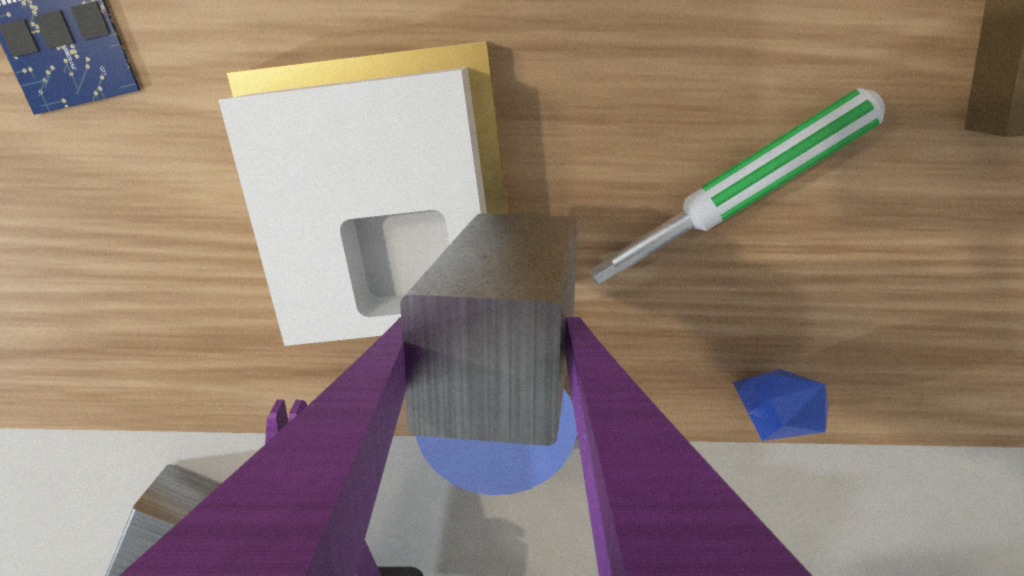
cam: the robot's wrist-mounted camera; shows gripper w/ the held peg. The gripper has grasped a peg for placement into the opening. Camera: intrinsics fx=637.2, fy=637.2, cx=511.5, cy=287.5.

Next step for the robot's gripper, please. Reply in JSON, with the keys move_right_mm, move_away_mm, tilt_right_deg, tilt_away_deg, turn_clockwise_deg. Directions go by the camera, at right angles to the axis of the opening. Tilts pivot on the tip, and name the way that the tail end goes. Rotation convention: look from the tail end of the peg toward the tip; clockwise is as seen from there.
{"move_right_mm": -39.4, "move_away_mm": 16.8, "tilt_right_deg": 8, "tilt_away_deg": 0, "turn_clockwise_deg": -7}
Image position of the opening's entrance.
(399, 265)
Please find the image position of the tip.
(524, 264)
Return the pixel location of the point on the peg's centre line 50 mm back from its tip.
(499, 325)
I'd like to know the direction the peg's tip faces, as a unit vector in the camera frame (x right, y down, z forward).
[0.14, -0.32, 0.94]
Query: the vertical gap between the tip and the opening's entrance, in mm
19 mm
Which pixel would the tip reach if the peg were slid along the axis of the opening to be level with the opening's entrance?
(523, 247)
